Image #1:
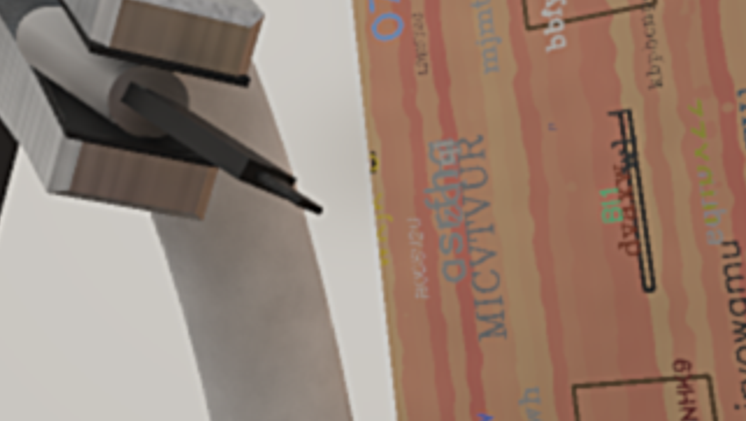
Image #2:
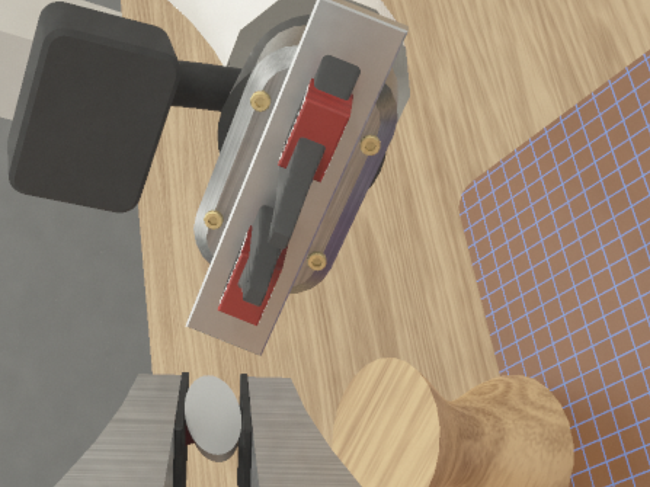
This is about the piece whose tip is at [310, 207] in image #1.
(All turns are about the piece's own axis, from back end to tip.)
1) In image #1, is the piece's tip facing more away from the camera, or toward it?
Toward
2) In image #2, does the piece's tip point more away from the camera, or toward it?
Away
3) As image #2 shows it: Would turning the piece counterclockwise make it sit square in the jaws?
No
